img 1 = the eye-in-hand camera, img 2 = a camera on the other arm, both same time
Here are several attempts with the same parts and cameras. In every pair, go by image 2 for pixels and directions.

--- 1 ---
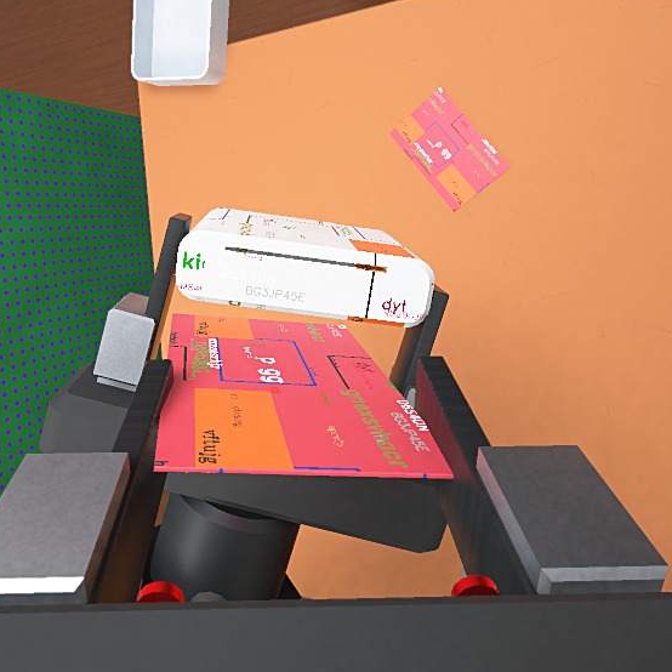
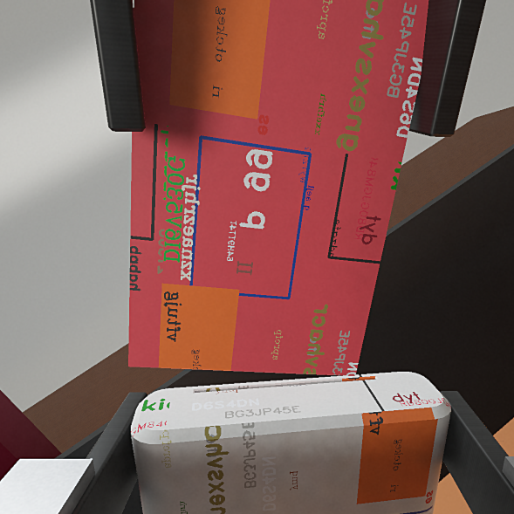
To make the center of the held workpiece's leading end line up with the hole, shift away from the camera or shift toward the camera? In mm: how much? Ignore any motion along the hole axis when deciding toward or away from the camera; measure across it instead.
away, 19.8 mm
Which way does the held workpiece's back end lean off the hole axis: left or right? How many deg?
right, 8°
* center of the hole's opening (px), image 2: (288, 384)
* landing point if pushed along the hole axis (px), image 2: (249, 425)
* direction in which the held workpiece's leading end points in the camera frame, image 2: [-0.13, 0.93, 0.33]

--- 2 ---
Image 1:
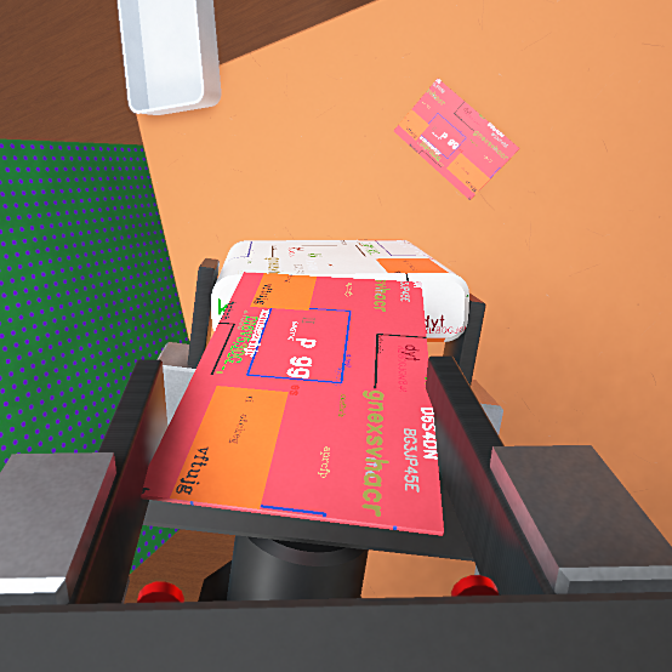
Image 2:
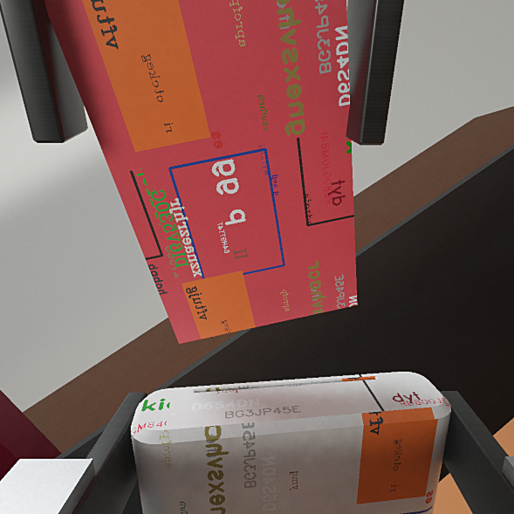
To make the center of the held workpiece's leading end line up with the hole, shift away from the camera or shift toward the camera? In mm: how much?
toward, 7.0 mm
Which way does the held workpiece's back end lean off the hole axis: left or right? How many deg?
left, 8°
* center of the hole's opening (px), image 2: (288, 384)
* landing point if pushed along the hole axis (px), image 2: (269, 372)
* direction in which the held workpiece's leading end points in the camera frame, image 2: [0.14, 0.77, 0.62]

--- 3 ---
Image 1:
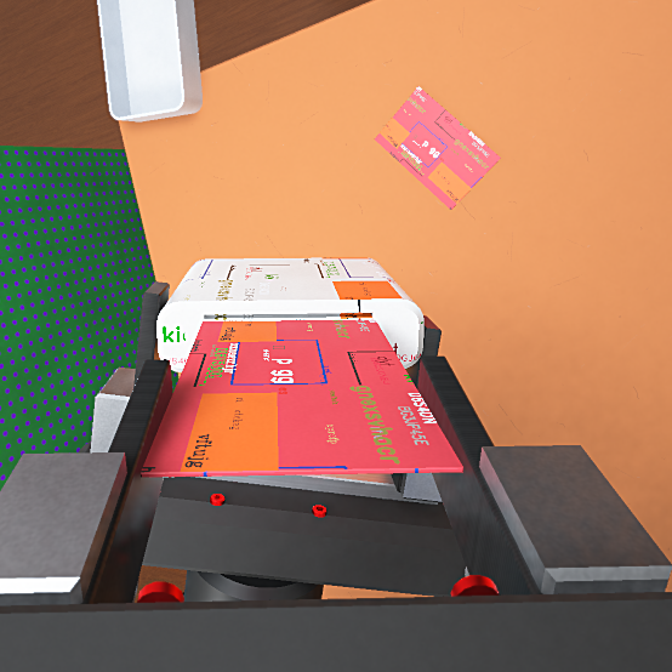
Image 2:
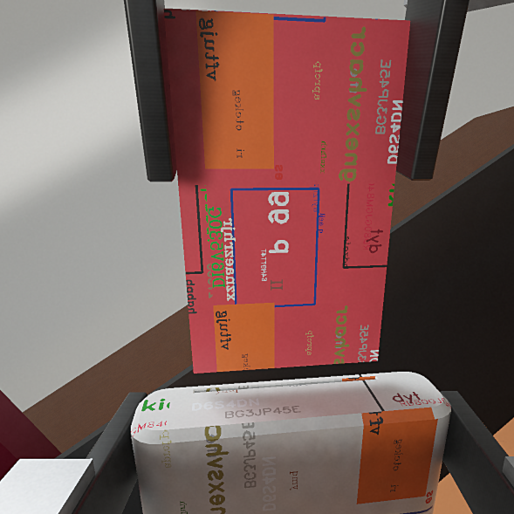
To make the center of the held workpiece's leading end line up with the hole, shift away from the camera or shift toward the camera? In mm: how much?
0.0 mm
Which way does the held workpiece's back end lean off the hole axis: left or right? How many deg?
0°
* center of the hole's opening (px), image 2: (288, 384)
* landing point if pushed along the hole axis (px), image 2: (288, 384)
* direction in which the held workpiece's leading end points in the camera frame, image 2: [0.00, 0.93, 0.36]

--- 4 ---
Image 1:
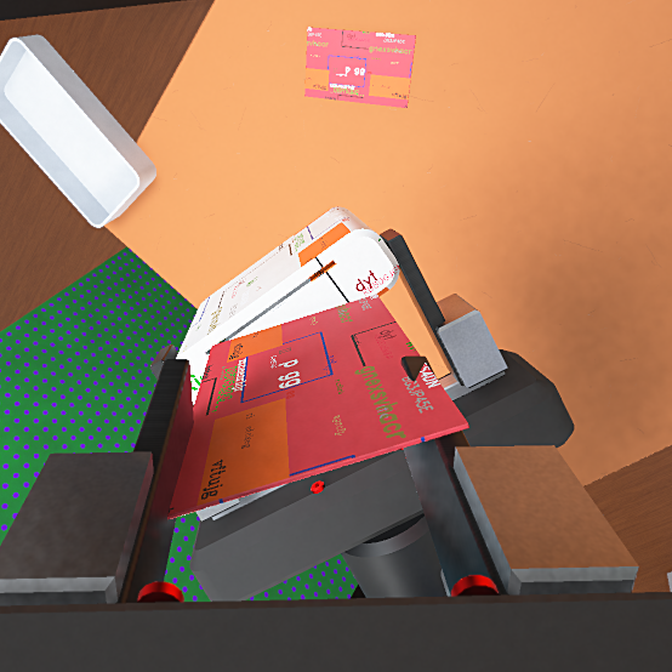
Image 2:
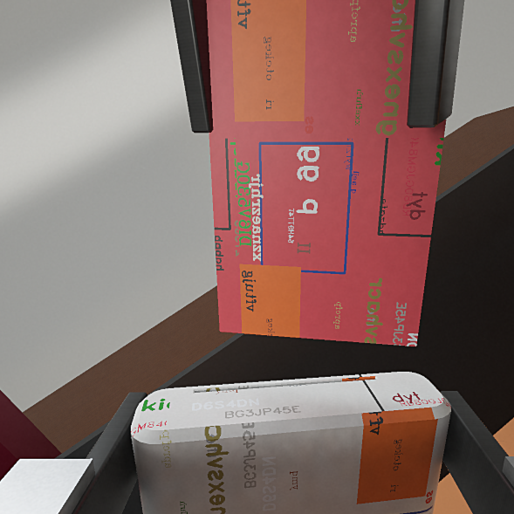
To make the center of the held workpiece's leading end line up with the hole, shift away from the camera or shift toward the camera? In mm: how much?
away, 2.7 mm
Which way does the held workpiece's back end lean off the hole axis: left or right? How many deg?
0°
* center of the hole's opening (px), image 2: (288, 384)
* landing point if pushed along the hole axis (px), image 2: (312, 389)
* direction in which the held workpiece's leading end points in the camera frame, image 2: [0.00, 0.93, 0.36]
